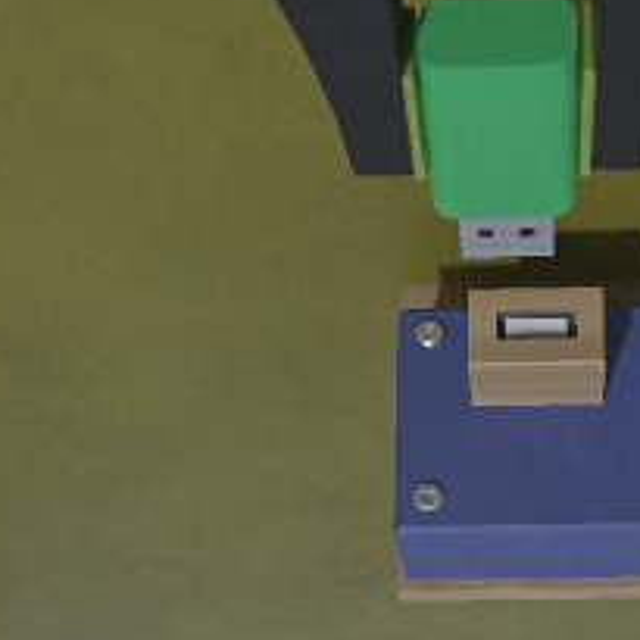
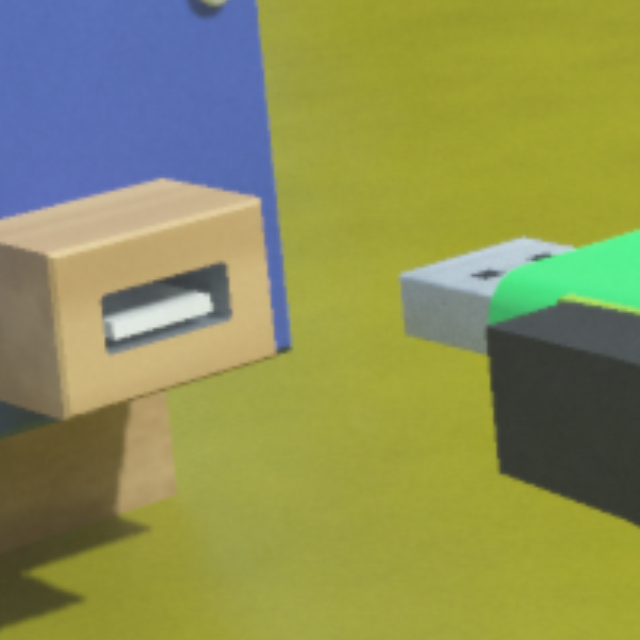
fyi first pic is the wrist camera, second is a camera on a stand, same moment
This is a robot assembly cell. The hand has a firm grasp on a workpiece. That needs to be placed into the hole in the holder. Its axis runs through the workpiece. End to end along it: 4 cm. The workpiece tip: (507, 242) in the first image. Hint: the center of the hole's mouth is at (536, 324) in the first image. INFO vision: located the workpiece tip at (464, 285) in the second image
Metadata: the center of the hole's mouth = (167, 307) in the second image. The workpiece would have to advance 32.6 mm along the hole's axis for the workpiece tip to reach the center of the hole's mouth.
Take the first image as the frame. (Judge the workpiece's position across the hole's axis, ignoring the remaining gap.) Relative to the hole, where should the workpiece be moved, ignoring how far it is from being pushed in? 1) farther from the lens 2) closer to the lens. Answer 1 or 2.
1
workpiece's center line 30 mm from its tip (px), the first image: (500, 92)
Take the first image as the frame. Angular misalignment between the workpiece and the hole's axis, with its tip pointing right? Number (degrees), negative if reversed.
0
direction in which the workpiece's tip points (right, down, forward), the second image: [-0.58, -0.05, 0.81]
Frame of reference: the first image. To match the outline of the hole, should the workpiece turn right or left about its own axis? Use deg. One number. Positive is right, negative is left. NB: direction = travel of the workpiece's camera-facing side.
0
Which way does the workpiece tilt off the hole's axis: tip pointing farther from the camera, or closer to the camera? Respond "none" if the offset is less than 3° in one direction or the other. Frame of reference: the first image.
none
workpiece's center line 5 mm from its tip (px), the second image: (511, 296)
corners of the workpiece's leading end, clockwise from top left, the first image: (462, 228), (553, 226), (554, 256), (462, 258)
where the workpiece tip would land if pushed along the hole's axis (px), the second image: (197, 226)
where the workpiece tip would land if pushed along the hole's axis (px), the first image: (512, 359)
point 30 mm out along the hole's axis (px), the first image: (535, 214)
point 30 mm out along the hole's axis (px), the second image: (409, 370)
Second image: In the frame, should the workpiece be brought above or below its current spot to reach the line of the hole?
Below
